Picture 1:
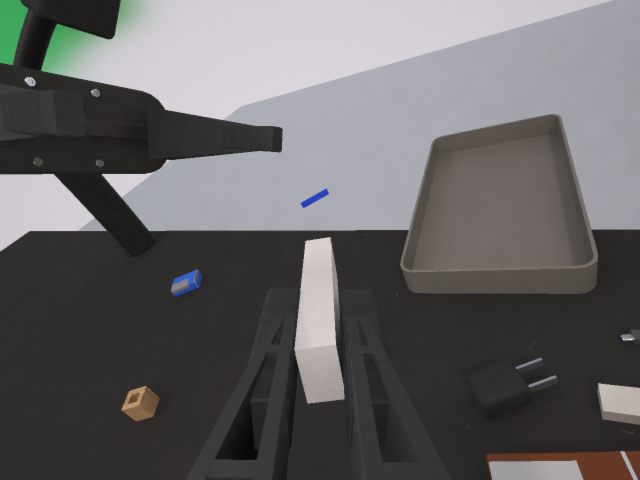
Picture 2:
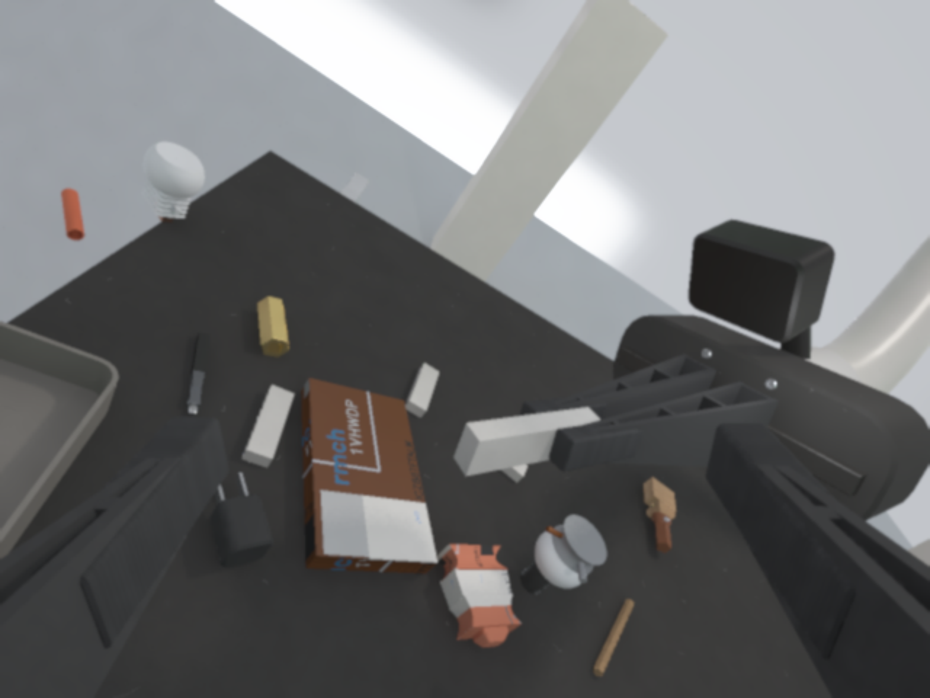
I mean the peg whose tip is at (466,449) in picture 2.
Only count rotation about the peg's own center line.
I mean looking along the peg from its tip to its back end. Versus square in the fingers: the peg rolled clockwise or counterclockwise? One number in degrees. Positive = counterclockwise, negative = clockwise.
-10

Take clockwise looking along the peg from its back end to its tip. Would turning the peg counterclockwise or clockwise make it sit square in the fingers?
clockwise
